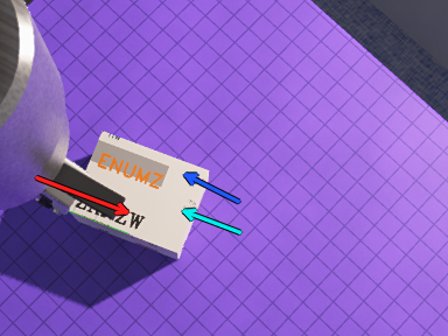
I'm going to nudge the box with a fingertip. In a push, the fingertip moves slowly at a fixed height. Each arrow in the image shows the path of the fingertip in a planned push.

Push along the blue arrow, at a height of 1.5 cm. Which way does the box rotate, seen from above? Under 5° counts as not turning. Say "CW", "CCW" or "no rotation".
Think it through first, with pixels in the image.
The push goes from (238, 201) to (186, 175).
In the image, it goes mostly left.
The center of mass is at (141, 197).
The push's line passes above the center of mass.
Pushing left, above the center of mass, turns it counterclockwise.
Answer: CCW
